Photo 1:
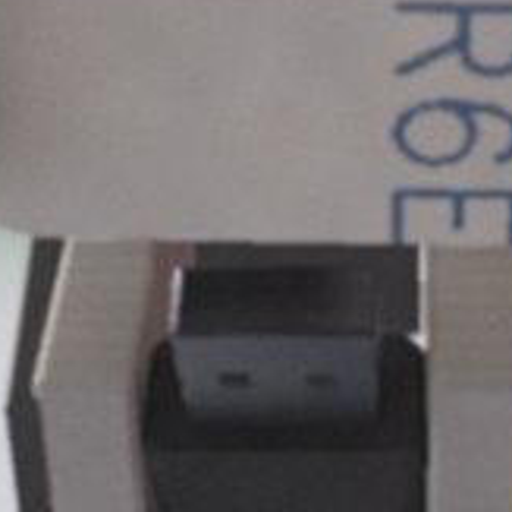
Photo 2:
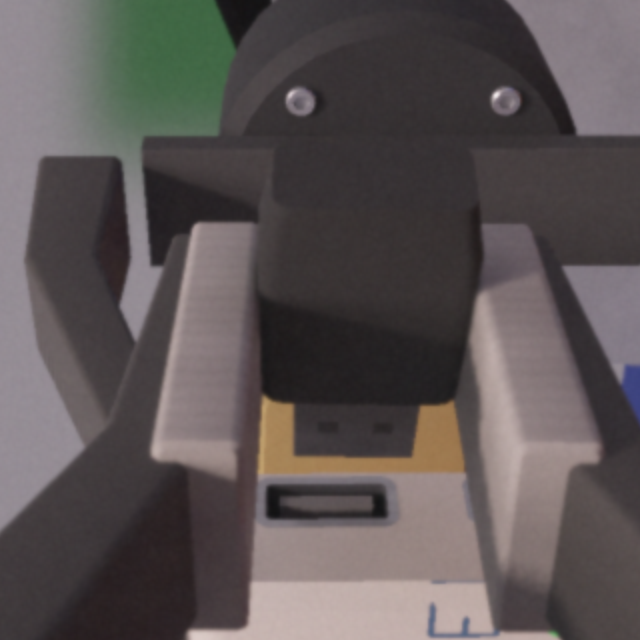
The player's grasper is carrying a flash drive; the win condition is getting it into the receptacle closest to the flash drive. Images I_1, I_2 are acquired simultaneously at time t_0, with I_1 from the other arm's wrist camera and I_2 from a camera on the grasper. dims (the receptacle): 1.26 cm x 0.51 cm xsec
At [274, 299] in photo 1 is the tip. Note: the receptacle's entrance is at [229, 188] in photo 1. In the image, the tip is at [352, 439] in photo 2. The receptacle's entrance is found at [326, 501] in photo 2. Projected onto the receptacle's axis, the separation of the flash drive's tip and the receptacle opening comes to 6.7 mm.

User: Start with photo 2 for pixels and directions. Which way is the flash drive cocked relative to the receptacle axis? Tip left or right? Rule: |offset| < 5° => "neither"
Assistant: neither
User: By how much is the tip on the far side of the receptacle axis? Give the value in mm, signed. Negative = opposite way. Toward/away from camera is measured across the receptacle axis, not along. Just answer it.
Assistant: 2
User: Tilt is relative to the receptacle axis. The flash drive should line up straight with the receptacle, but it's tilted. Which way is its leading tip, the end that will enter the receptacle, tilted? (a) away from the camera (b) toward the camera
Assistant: a
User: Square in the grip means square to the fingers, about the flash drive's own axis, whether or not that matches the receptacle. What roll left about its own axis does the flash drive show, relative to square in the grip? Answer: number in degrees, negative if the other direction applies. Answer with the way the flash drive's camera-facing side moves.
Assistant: 0.1
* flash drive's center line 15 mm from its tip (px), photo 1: [287, 412]
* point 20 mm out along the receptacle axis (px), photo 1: [242, 429]
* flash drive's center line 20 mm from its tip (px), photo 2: [362, 317]
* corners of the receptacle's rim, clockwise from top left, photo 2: [265, 484], [385, 483], [389, 519], [264, 520]
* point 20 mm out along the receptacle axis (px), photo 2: [329, 345]
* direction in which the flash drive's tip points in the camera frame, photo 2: [-0.02, 0.66, 0.75]
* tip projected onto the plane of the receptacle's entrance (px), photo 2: [350, 488]
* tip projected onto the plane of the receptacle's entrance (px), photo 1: [271, 212]
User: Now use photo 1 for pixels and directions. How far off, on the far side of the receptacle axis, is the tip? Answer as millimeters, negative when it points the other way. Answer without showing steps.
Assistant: -2
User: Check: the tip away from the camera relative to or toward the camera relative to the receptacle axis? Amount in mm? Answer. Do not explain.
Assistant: 2 mm toward
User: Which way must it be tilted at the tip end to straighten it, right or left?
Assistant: right
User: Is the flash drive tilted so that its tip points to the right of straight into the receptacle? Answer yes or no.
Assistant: no
